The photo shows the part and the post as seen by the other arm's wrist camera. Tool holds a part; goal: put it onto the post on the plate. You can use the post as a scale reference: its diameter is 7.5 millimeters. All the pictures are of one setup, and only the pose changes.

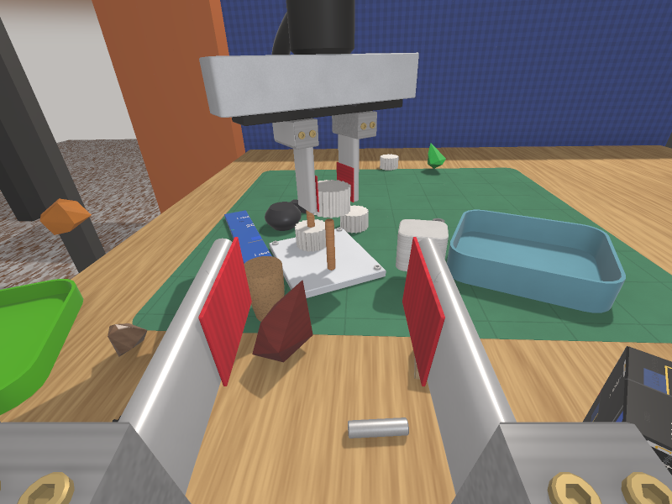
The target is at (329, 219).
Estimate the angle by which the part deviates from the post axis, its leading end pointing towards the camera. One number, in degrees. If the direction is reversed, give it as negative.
+1

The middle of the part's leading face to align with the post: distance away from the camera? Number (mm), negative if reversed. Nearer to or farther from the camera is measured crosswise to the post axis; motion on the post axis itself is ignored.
-2

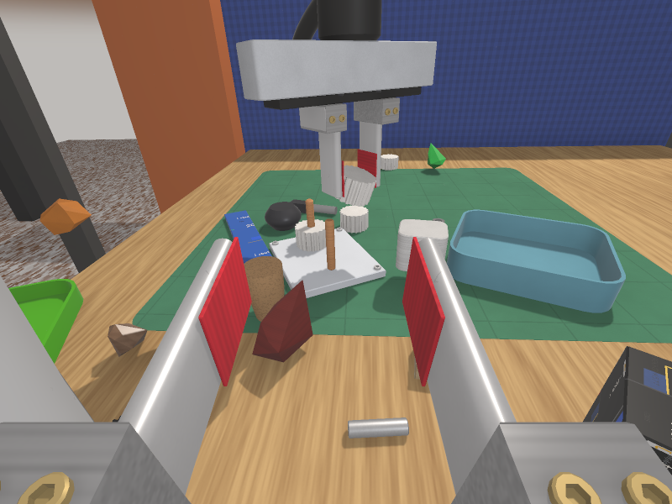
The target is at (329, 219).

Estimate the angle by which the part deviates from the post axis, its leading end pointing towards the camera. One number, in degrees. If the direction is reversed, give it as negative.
-5

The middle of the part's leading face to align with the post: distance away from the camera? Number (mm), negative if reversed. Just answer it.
-14

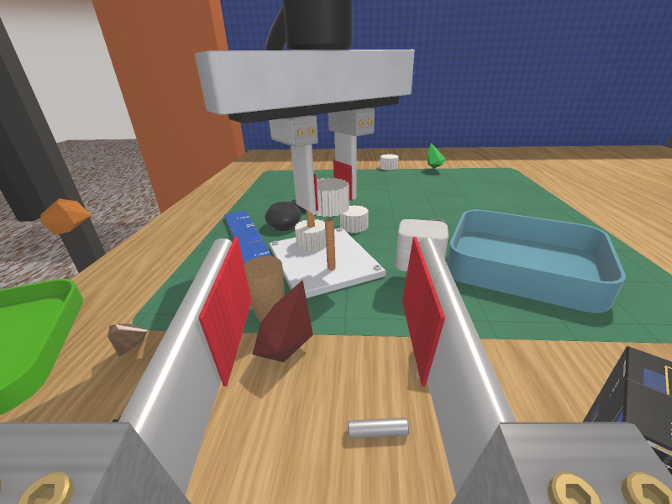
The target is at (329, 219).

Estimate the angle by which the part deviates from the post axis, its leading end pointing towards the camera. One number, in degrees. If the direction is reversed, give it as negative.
0

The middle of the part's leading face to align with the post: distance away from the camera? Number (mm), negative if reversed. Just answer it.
0

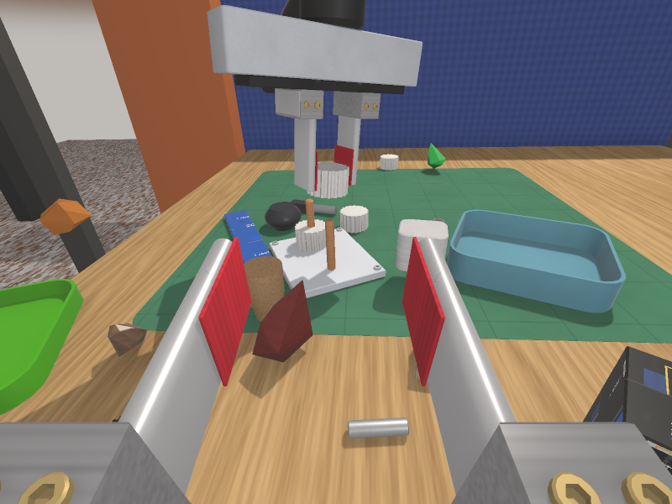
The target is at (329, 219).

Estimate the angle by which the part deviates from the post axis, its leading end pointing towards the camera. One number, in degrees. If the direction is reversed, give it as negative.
+3

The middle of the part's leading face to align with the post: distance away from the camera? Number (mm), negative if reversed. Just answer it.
-3

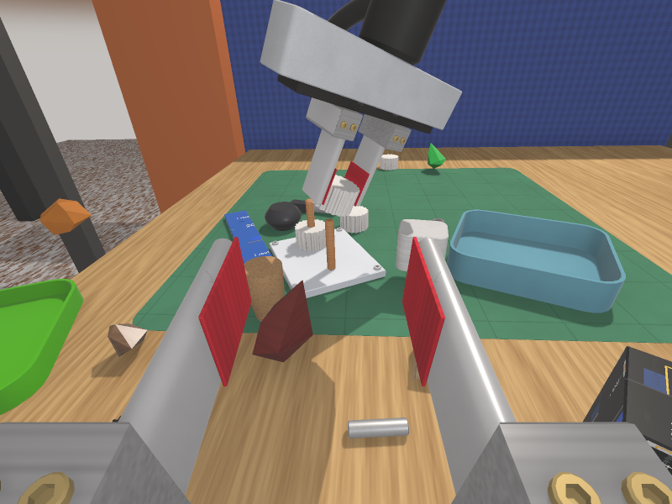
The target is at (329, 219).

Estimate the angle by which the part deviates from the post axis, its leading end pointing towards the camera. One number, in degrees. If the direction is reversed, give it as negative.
-1

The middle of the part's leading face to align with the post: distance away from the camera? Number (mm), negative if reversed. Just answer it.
+4

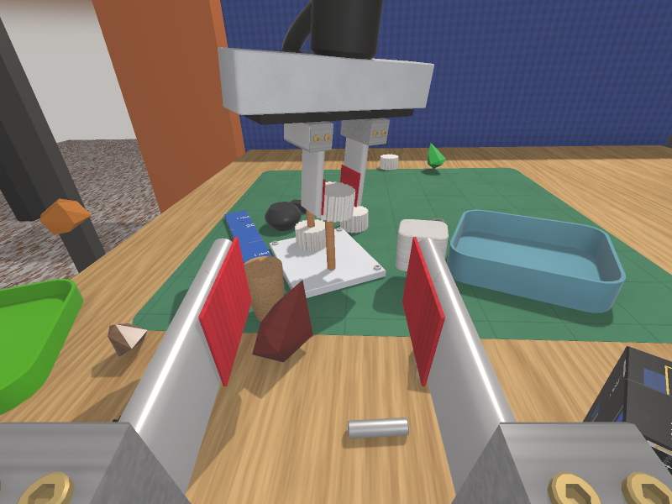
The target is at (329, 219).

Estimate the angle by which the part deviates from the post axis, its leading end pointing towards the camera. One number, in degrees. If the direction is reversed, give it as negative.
-2

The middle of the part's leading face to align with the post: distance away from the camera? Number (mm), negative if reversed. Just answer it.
+1

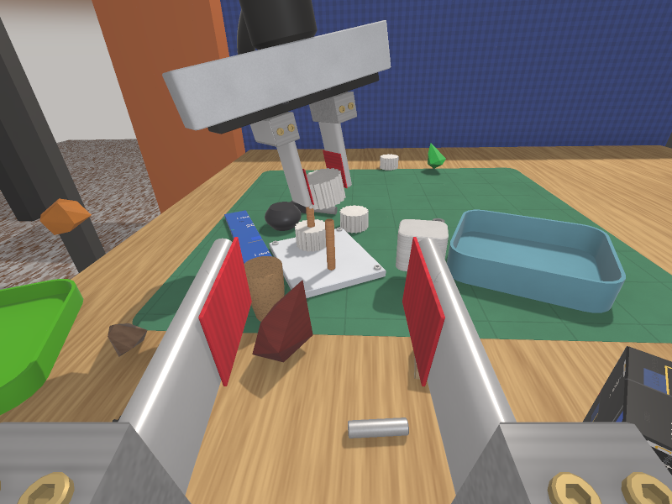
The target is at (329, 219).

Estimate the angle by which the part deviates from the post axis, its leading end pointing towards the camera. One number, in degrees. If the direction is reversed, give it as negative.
-3

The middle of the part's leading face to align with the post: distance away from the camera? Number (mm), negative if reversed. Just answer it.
-3

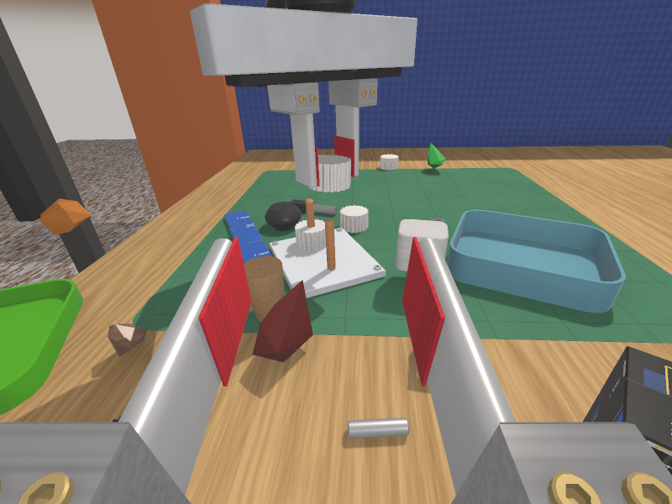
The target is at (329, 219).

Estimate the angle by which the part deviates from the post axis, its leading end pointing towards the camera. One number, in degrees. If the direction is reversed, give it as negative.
+2

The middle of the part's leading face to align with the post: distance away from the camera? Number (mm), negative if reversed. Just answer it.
0
